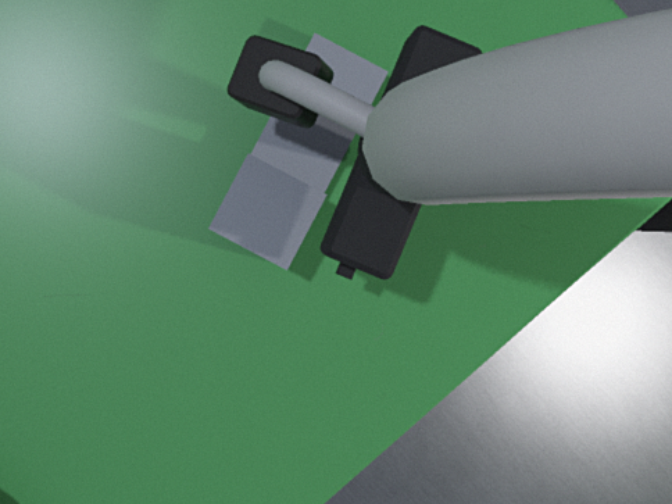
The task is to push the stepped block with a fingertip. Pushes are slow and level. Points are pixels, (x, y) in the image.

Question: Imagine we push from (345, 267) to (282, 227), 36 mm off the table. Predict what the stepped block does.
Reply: It slides, and turns clockwise by about 10° (seen from above).
